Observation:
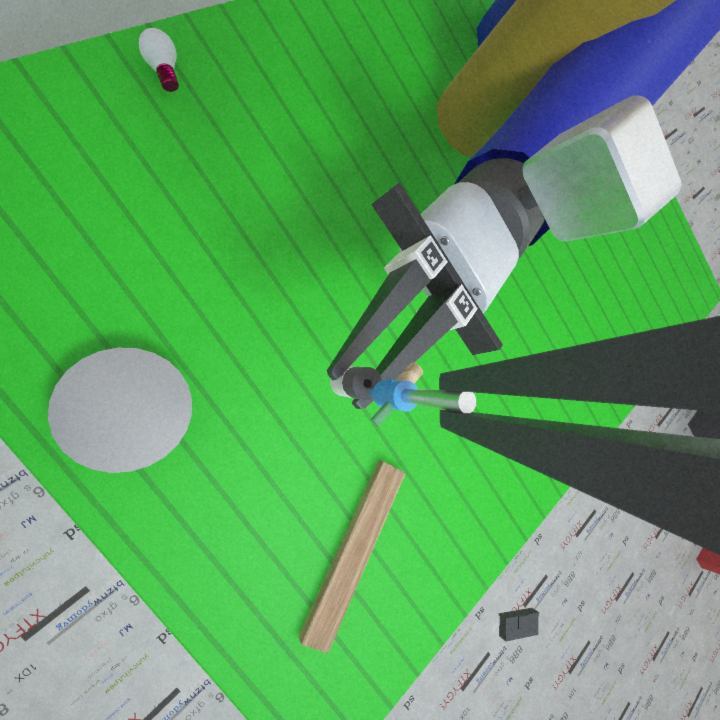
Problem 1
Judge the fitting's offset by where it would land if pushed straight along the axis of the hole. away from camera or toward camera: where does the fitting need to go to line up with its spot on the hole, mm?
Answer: toward camera, 3 mm

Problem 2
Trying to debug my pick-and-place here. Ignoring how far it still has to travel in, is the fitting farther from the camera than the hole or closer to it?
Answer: Farther

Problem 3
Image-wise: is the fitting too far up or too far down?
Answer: Too far down

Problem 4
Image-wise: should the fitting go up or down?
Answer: Up
